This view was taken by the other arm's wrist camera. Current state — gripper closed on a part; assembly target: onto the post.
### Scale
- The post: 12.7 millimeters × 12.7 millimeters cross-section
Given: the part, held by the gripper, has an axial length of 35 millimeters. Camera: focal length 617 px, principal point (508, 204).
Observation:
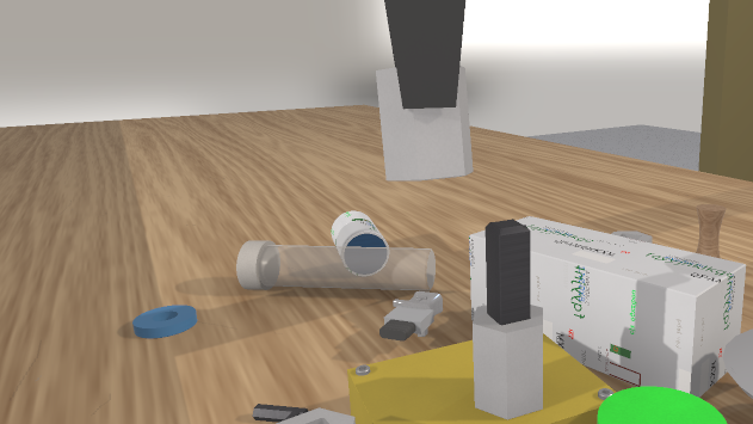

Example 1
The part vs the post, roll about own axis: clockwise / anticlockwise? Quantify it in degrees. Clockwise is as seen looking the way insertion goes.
2.8° clockwise
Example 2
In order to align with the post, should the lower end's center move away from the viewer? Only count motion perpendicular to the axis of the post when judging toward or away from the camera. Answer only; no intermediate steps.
Yes
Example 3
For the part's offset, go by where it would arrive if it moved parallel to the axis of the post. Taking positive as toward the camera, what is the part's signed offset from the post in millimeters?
+13.1 mm
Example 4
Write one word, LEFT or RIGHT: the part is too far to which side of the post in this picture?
LEFT
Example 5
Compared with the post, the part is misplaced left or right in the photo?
Left
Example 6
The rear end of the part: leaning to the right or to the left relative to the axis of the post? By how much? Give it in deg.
2.8° left
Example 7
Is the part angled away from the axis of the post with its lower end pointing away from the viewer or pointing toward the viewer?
Toward
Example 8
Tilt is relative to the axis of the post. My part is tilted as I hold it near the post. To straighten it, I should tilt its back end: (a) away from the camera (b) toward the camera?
b
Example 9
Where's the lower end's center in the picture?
(431, 176)
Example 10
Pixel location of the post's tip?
(507, 223)
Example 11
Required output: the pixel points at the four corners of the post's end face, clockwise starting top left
(488, 222), (513, 218), (527, 225), (500, 229)
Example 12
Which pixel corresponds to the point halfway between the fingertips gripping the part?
(426, 103)
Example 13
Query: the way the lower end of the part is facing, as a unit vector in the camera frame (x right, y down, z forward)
[0.07, 0.99, 0.13]
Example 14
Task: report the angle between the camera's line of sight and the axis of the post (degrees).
73.9
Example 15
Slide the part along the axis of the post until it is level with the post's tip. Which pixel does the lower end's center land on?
(433, 236)
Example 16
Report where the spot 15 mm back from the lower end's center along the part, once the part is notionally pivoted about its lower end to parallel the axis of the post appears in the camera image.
(428, 131)
